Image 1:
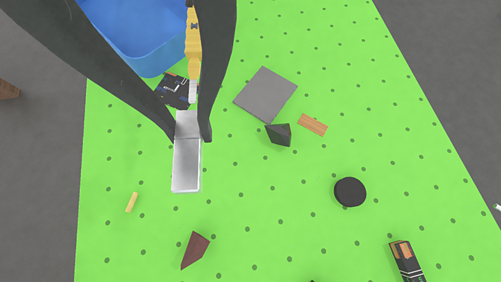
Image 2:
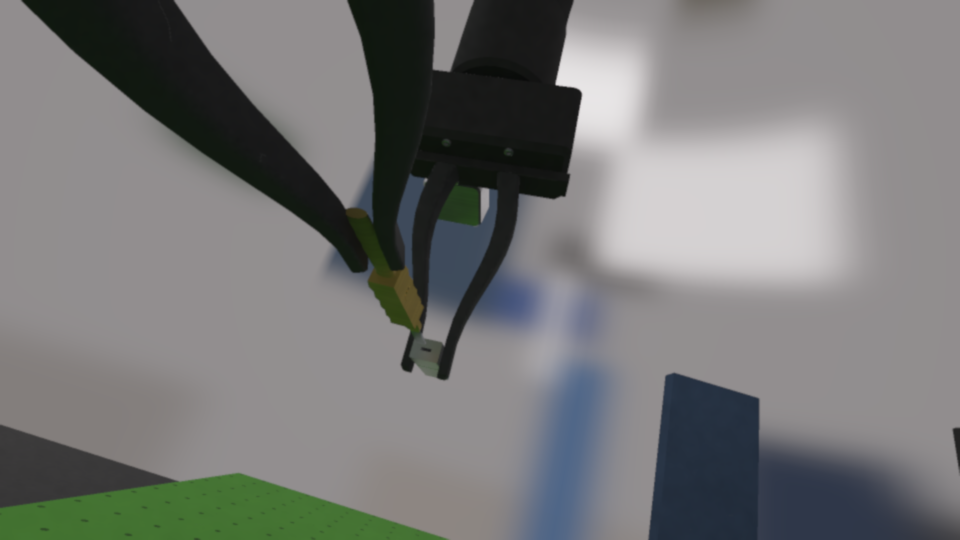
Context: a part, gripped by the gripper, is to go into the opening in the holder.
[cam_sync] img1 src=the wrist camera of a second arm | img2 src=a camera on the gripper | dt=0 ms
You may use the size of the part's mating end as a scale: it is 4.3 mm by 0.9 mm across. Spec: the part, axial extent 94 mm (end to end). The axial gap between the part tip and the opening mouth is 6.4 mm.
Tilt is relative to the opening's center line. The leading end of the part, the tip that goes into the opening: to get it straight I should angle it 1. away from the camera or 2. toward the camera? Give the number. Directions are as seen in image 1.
2
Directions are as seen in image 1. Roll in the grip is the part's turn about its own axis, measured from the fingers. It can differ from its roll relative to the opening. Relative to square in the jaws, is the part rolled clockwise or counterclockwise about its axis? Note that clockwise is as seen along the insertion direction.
Clockwise
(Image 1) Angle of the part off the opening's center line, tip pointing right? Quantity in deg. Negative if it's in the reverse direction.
-1
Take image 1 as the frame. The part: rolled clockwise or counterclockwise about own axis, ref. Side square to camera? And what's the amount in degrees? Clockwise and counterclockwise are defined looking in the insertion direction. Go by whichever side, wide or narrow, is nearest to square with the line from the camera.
Hard to tell from this view: probably between 40° clockwise and 20° counterclockwise. I'd look again from closer, or from another side.
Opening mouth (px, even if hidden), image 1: [190, 114]
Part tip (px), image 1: [192, 103]
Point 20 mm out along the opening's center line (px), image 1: [191, 84]
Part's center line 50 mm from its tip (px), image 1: [196, 30]
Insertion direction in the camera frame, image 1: [0.06, 0.94, -0.35]
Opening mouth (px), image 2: [425, 349]
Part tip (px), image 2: [421, 343]
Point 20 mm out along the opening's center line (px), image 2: [418, 337]
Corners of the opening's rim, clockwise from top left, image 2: [421, 346], [431, 349], [430, 352], [420, 350]
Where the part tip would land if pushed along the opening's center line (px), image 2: [424, 347]
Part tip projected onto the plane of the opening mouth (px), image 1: [191, 113]
